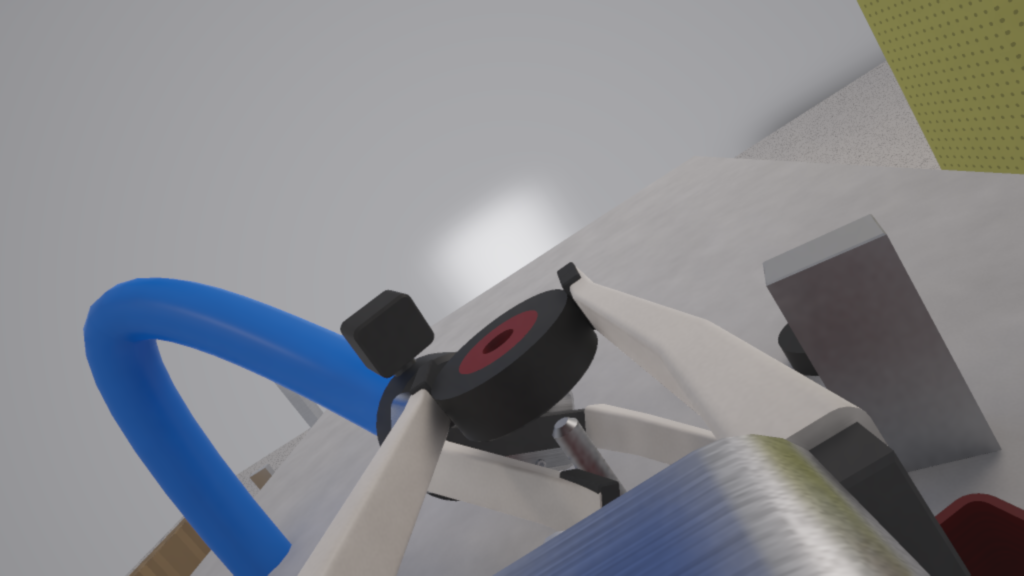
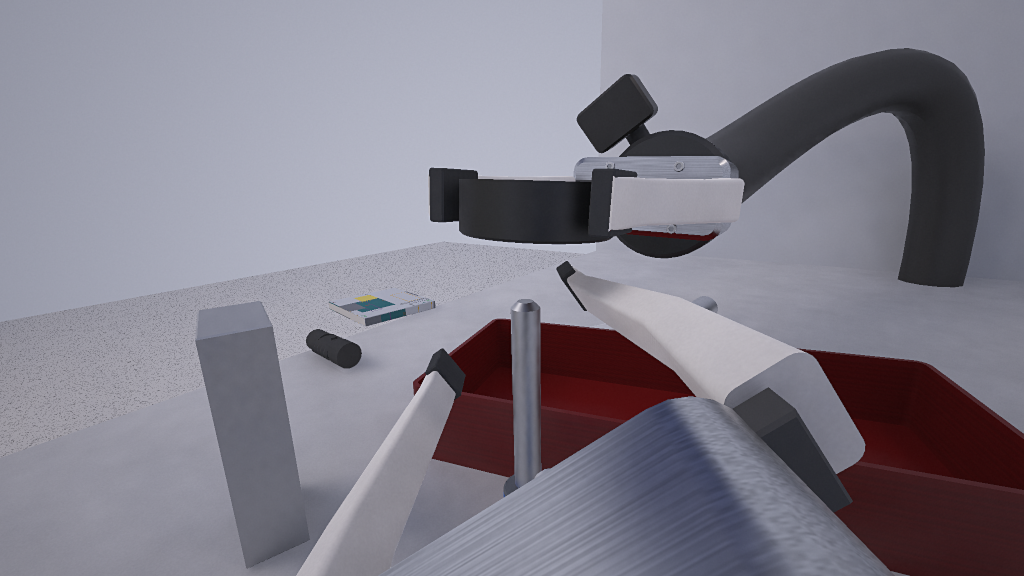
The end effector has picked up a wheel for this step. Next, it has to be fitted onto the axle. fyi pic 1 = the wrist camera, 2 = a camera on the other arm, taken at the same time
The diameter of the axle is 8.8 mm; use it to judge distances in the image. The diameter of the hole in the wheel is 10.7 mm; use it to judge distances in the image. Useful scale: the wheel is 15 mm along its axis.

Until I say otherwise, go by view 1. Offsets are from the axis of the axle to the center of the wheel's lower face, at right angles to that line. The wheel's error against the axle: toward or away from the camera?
Toward

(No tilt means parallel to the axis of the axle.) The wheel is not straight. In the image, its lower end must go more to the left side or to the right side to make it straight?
left

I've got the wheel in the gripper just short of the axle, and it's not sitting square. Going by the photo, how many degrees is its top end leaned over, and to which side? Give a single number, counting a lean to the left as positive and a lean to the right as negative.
3°

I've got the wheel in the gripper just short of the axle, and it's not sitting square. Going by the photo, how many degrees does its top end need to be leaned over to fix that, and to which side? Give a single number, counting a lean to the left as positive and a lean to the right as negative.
-3°

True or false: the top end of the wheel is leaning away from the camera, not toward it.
False
